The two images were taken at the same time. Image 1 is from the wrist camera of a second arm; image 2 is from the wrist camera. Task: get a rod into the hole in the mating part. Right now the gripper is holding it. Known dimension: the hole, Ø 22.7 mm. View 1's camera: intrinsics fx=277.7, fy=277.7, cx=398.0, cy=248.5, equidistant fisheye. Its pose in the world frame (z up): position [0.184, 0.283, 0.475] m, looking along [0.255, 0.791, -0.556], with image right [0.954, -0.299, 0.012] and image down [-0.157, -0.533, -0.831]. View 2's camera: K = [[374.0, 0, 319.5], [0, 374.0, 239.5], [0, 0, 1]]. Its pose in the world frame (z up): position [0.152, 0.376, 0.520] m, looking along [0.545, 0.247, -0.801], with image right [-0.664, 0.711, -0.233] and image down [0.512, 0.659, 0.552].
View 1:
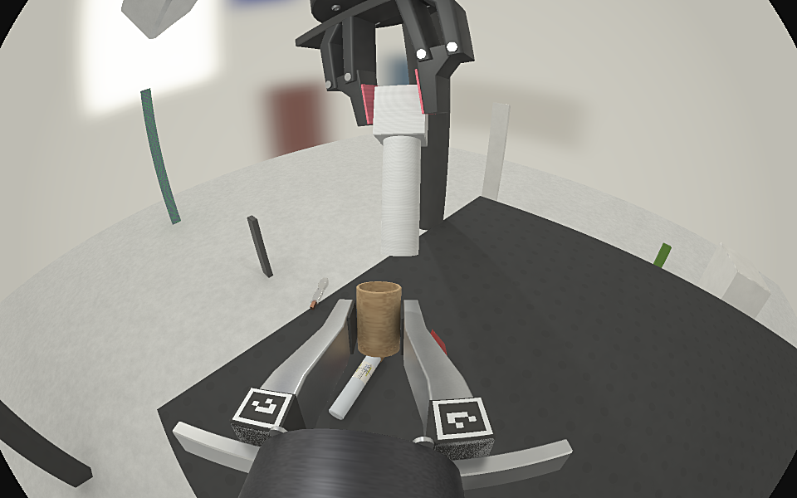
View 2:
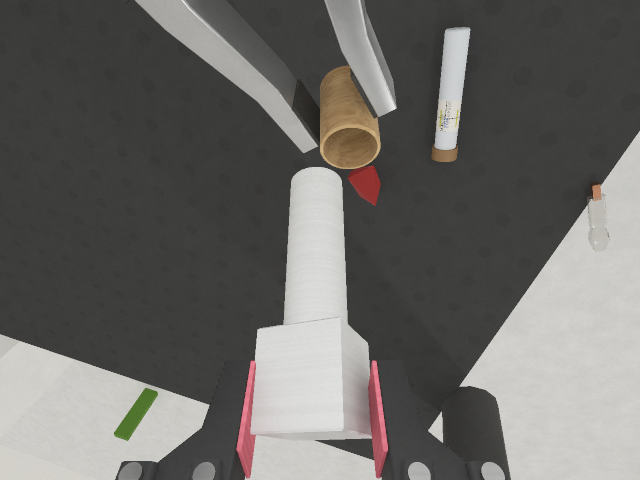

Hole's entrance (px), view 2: (350, 148)
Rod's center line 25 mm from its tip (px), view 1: (400, 205)

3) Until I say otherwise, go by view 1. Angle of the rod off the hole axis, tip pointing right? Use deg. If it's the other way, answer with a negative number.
0
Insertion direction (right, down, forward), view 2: [0.00, -0.85, 0.53]

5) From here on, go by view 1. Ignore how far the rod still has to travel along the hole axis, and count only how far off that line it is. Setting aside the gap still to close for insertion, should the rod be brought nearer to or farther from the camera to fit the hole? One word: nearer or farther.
farther

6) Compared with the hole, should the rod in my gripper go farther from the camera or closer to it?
It should go farther from the camera.
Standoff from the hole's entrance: 20.3 mm

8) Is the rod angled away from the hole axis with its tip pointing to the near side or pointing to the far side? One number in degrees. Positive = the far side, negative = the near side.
0
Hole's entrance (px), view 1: (378, 286)
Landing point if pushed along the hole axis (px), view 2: (316, 146)
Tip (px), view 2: (316, 184)
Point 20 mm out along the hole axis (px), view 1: (379, 251)
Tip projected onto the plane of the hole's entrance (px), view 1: (398, 291)
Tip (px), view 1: (399, 253)
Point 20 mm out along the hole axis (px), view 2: (352, 186)

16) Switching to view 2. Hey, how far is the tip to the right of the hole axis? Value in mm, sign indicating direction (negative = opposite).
-13.8
